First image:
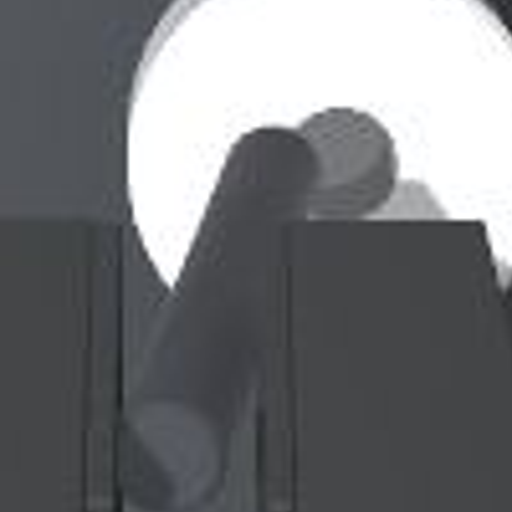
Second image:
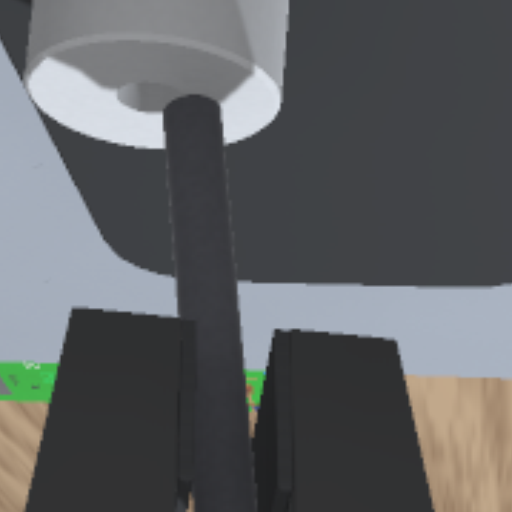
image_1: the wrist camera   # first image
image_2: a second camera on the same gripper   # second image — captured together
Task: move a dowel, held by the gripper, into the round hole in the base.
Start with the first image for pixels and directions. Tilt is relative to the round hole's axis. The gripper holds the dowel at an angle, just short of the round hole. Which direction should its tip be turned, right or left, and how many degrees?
Left, 8 degrees
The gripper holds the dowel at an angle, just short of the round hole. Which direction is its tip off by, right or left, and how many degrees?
Right, 8 degrees
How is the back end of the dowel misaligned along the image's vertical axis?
Tilted down
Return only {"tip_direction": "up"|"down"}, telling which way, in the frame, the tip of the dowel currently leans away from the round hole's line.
{"tip_direction": "up"}
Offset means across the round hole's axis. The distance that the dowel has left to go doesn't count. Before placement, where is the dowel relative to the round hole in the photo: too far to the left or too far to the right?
It's too far to the left.
